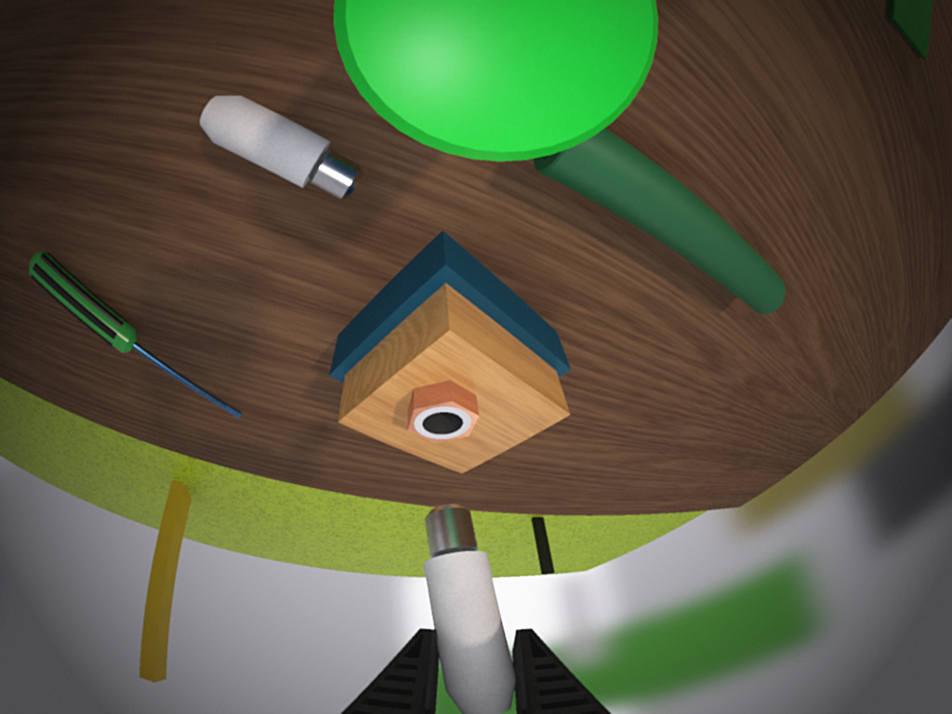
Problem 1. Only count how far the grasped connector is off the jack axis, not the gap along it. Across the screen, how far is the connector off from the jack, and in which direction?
1 mm to the left
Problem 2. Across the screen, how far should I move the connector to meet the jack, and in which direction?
1 mm to the right
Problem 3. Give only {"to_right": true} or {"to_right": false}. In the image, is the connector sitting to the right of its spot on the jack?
{"to_right": false}
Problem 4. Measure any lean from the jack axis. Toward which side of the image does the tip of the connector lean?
Left
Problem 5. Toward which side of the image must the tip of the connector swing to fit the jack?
Right
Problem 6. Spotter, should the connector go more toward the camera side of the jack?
No
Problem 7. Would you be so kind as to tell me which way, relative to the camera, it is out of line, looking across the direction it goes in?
Toward the camera
